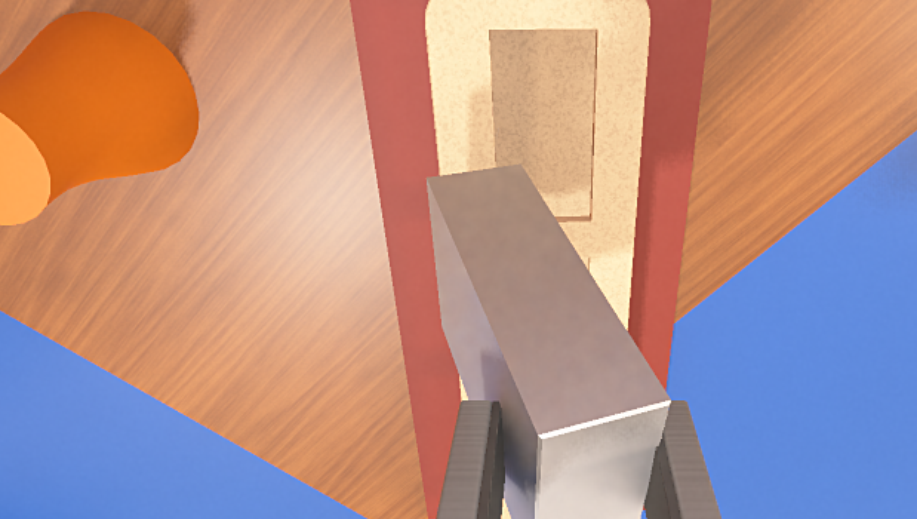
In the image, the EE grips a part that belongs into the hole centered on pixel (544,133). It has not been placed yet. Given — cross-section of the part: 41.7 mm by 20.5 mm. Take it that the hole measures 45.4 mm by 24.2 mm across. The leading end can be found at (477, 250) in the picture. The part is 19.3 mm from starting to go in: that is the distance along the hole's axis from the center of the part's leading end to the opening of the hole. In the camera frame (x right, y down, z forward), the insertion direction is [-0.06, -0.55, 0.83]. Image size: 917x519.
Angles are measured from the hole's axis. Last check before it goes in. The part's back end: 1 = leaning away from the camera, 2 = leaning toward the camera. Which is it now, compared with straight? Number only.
1
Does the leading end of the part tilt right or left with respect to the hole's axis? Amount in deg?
17 degrees left
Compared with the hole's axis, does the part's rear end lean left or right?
right
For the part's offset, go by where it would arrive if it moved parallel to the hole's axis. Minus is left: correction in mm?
16.2 mm
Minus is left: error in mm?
-16.2 mm
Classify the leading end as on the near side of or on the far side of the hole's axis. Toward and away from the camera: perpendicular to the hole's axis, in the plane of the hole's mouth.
far side
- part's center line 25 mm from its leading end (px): (510, 319)
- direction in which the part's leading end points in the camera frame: [-0.35, -0.68, 0.65]
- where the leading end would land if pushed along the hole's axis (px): (480, 218)
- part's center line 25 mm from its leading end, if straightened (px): (473, 303)
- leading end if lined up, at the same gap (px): (548, 158)
